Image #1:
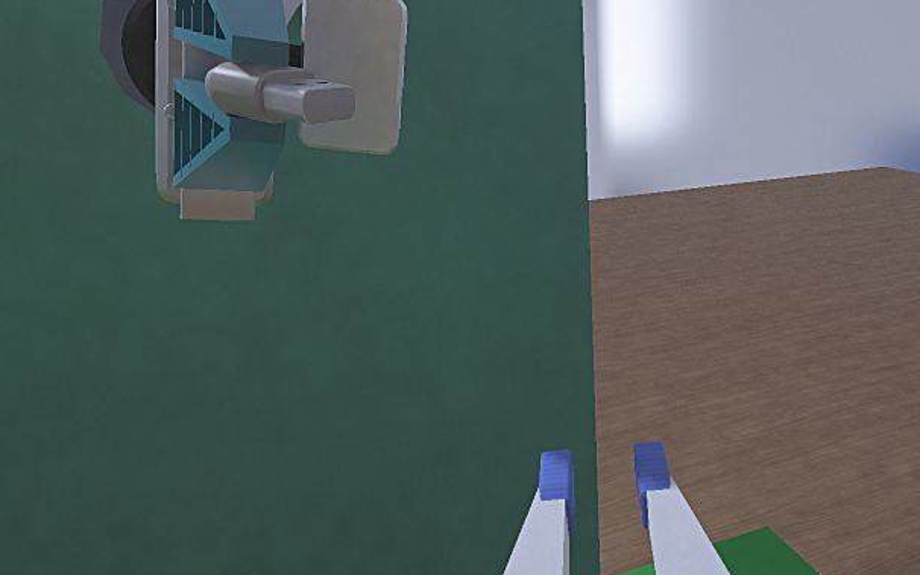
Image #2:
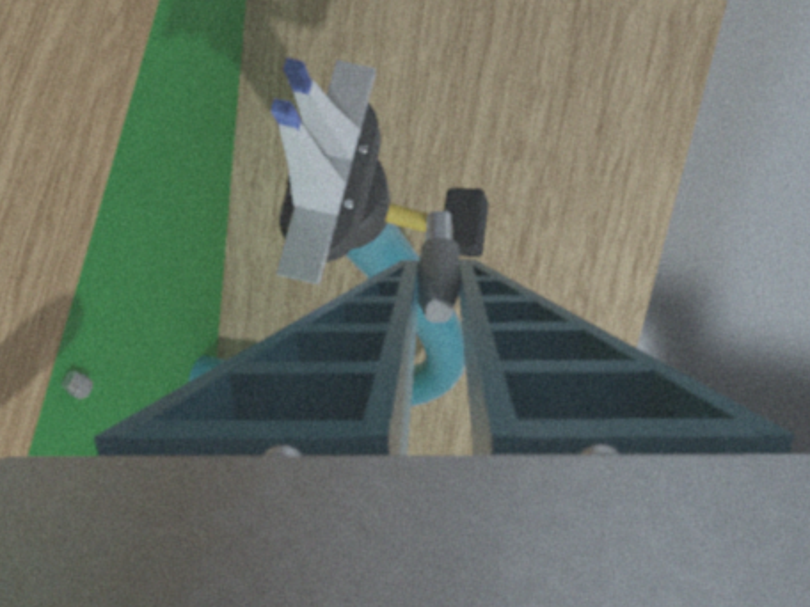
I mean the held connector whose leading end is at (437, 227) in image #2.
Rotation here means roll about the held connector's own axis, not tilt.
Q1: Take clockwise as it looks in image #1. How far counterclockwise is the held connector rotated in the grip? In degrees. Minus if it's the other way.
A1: 6.5
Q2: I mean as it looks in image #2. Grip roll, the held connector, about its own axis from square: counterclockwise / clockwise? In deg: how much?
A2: 6.5 degrees clockwise
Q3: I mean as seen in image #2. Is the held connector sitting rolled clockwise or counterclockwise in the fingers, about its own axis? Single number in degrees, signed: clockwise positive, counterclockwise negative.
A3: 6.5
